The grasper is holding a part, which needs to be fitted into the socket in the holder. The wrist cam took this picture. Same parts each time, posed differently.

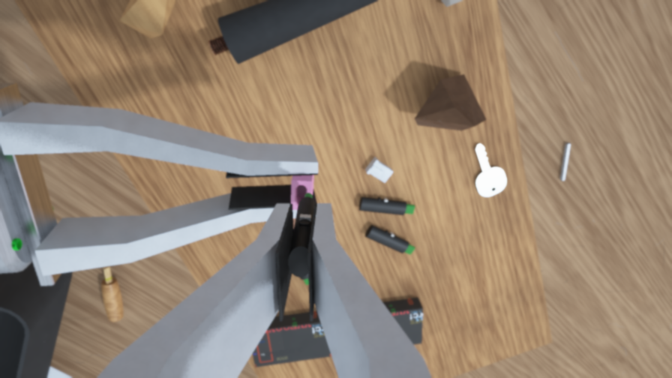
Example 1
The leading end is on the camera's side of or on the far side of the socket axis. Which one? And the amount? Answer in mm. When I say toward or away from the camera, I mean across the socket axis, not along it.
Far side, 0.6 mm
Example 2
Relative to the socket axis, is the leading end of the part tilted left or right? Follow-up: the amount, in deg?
0°
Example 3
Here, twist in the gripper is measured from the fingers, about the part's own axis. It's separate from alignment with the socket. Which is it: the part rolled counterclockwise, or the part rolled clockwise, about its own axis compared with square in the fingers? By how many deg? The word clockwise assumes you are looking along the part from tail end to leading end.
Clockwise, 6°
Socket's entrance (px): (301,195)
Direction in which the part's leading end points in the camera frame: [0.00, -0.41, 0.91]

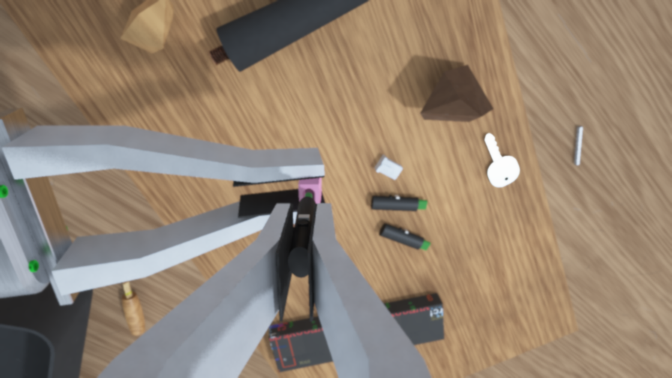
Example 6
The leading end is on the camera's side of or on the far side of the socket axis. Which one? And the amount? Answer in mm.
0.0 mm
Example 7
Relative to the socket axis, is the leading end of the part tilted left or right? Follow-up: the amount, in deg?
0°
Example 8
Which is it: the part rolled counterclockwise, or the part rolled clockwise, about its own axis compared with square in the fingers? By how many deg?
0°
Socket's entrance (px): (309,199)
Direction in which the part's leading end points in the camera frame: [0.01, -0.42, 0.91]

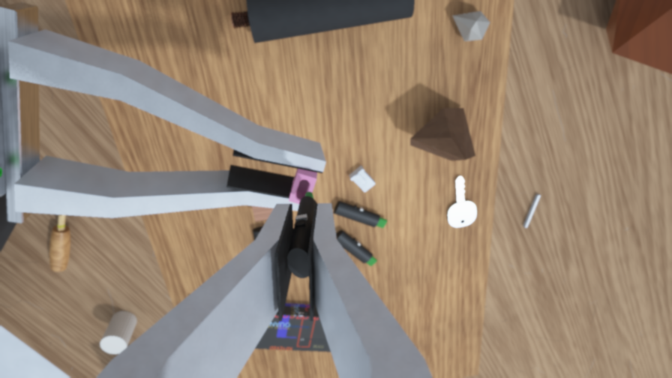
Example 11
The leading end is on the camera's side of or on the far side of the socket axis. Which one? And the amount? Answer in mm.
Far side, 1.6 mm
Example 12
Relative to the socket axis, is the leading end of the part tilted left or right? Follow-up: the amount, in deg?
Right, 1°
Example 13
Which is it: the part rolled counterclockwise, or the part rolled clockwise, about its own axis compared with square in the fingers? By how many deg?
Counterclockwise, 11°
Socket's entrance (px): (302,190)
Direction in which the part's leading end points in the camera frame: [0.03, -0.44, 0.90]

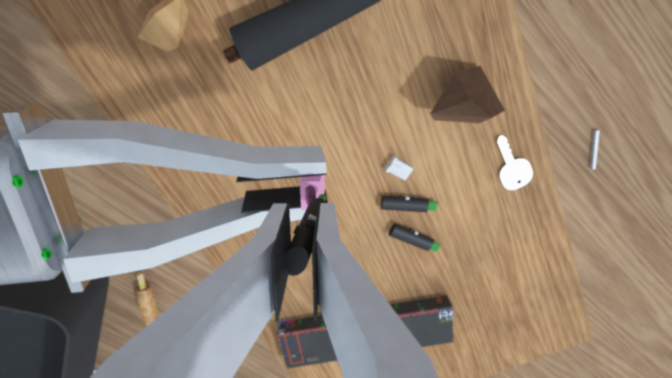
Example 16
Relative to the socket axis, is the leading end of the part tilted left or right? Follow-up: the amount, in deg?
Right, 5°
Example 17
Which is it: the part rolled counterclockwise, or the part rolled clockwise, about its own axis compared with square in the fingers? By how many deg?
Clockwise, 24°
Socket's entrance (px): (310,196)
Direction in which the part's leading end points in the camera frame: [0.14, -0.41, 0.90]

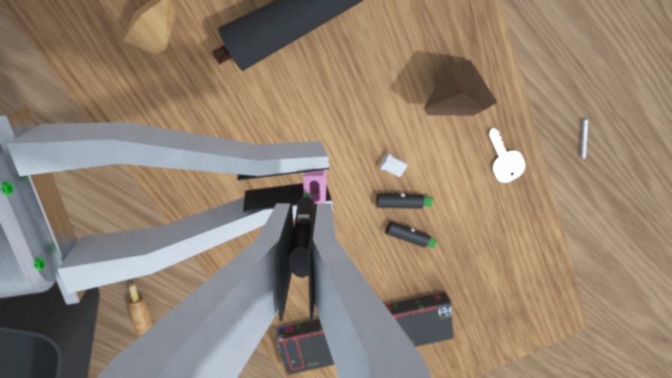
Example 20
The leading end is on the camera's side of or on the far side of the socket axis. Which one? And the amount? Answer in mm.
Far side, 3.9 mm
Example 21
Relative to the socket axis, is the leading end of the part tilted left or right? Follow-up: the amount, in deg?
Left, 1°
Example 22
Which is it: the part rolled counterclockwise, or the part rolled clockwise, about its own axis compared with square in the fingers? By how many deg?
0°
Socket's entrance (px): (314,191)
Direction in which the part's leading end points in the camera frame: [-0.01, -0.42, 0.91]

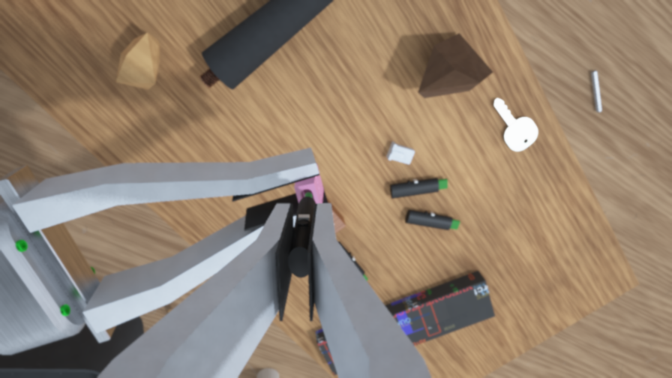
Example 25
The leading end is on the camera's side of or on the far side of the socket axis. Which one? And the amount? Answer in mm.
Camera's side, 0.2 mm
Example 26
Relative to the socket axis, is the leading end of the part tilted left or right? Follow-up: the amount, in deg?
0°
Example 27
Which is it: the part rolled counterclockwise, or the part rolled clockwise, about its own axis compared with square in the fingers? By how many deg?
0°
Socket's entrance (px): (308,199)
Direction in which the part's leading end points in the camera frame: [0.01, -0.42, 0.91]

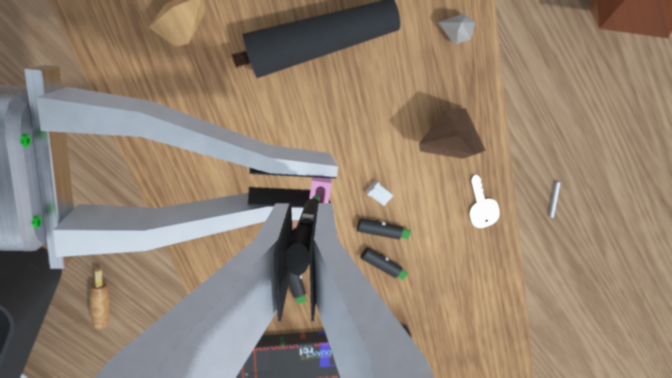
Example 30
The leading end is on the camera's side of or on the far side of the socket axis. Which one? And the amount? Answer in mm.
Camera's side, 0.5 mm
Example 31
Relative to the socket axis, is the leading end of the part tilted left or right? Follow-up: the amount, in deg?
Right, 5°
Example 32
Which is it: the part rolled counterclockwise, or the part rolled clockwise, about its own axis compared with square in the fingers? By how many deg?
Clockwise, 7°
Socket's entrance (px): (319,196)
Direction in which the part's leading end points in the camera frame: [0.09, -0.37, 0.92]

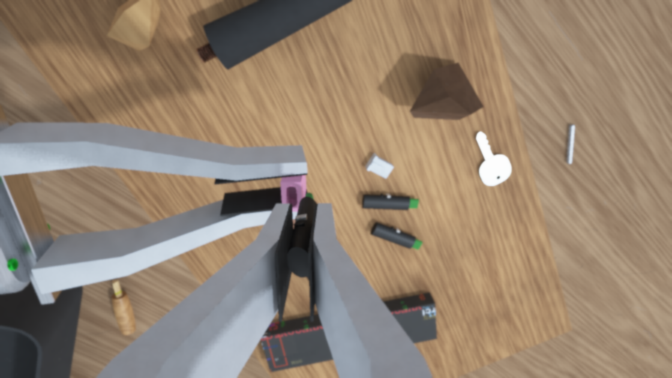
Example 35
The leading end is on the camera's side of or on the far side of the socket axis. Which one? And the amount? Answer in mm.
Far side, 0.1 mm
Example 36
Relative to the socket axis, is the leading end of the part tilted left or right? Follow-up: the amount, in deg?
Right, 1°
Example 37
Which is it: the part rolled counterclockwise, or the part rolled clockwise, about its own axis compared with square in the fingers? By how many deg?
Counterclockwise, 12°
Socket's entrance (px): (291,197)
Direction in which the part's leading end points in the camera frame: [0.03, -0.42, 0.91]
